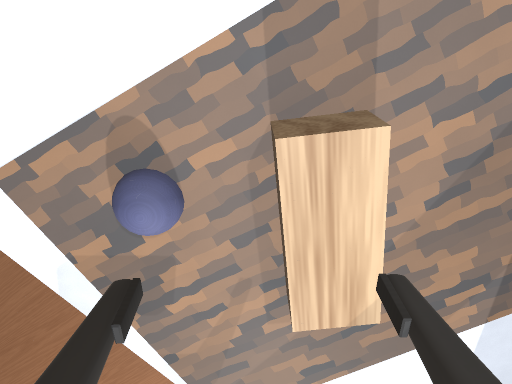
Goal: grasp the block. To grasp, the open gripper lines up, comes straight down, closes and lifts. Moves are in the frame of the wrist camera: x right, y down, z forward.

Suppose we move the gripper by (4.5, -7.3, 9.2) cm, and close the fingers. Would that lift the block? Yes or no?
No
